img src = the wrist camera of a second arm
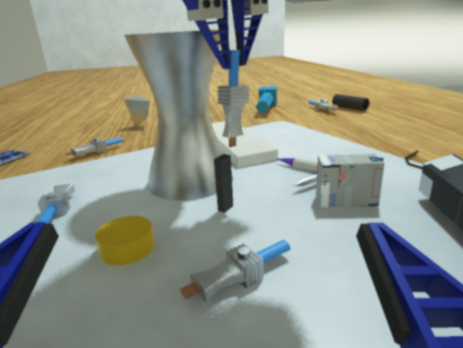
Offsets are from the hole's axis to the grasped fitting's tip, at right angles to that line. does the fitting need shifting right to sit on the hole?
no
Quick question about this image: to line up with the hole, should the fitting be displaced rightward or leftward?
It should be displaced leftward.
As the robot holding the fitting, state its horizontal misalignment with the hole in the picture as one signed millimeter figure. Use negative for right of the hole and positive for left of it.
-8 mm
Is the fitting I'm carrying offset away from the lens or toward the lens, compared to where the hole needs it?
It's offset away from the lens.
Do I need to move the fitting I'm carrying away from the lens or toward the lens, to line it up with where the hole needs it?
I need to move it toward the lens.
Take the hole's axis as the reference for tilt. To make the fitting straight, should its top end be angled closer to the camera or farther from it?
It should be angled closer to the camera.
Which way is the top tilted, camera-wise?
Away from the camera.
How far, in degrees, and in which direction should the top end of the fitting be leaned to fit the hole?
4° to the left
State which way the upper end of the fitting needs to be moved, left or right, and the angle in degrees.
Left, 4 degrees
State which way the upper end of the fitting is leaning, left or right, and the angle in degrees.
Right, 4 degrees
